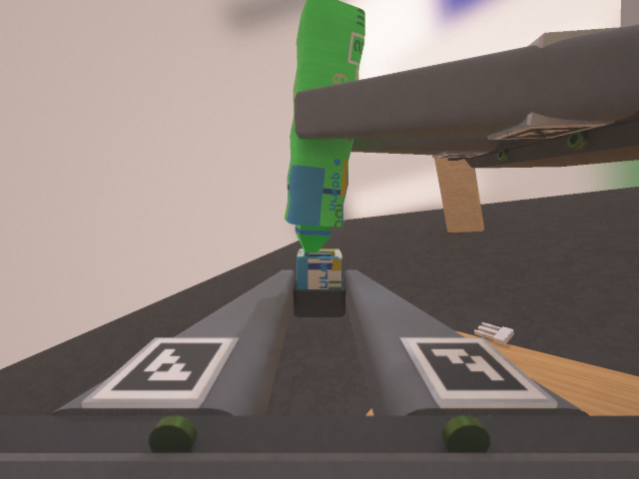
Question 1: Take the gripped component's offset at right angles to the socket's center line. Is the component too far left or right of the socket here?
left

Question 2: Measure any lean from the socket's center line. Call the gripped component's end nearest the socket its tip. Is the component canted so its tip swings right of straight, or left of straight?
Left

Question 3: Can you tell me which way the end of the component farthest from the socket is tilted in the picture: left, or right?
Right
